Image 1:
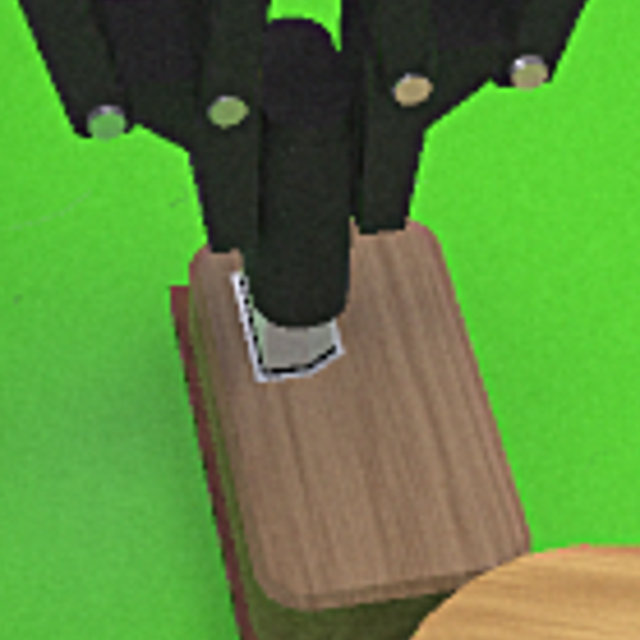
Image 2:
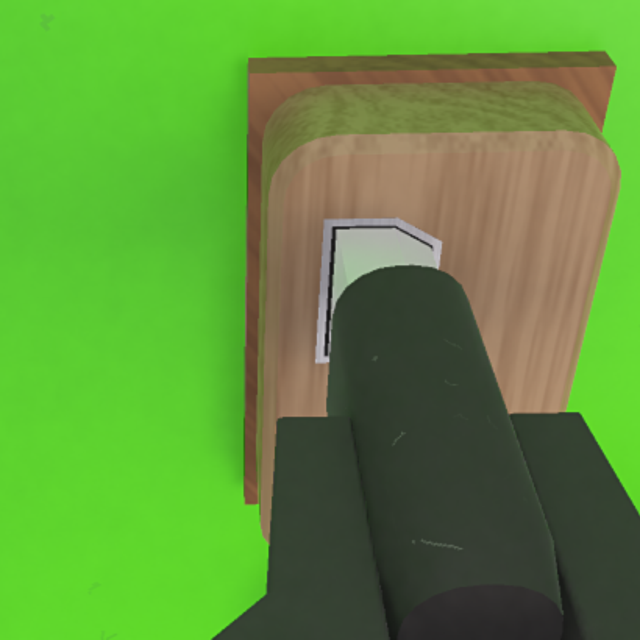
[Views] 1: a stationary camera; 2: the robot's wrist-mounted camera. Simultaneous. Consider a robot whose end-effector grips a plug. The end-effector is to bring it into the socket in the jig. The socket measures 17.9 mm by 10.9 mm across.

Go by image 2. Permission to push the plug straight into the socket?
Yes. It's lined up and straight, so guide it straight in.
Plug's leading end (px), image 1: x=289, y=319
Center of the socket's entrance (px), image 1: x=289, y=322
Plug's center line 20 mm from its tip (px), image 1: x=292, y=220
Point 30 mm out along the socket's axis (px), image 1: x=294, y=171
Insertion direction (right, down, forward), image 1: [-0.01, 0.79, 0.61]
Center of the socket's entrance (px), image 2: x=377, y=293
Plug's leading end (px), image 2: x=378, y=292
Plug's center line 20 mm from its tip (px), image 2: x=408, y=418
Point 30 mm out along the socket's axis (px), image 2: x=426, y=498
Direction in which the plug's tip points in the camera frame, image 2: [0.00, -0.58, 0.82]
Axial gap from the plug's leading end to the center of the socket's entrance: 0 mm
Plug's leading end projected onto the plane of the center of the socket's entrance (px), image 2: x=378, y=291
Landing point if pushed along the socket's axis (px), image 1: x=289, y=320
